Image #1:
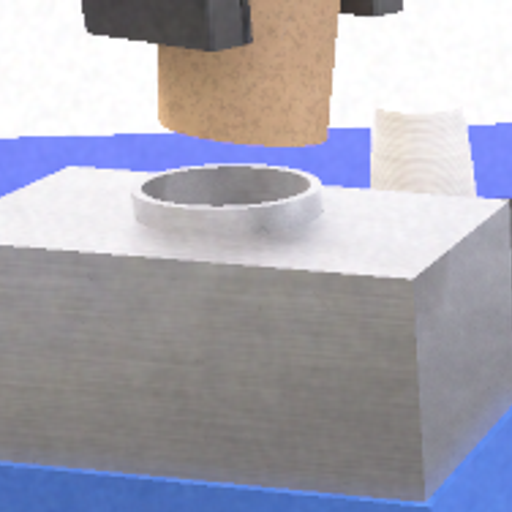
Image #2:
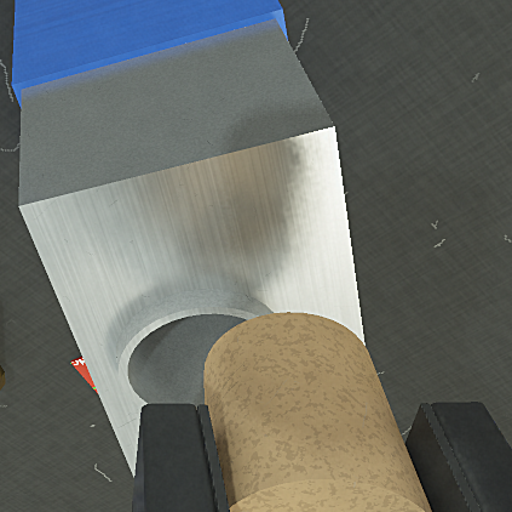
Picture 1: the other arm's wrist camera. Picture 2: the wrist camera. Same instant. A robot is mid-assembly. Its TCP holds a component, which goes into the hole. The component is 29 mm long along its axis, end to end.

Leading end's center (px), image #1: (244, 130)
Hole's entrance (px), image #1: (226, 185)
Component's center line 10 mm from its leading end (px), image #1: (246, 61)
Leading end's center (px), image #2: (286, 373)
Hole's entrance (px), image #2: (203, 367)
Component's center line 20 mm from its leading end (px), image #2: (309, 488)
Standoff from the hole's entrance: 12 mm
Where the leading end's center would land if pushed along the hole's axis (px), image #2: (267, 314)
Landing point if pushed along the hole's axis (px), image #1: (251, 209)
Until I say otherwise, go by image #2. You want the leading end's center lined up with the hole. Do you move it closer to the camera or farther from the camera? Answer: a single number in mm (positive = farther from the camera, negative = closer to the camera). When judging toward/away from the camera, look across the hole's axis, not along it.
+10
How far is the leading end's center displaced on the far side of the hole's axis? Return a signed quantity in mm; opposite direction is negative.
-10
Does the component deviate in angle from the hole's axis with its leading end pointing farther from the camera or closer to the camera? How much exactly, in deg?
Farther, 5.3°
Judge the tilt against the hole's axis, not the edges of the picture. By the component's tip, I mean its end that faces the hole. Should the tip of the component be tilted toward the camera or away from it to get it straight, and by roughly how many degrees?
Toward the camera, 5.3°
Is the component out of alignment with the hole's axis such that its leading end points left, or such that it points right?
Right
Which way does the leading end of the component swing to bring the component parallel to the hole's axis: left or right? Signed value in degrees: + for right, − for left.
-5.0
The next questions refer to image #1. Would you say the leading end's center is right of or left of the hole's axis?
Right
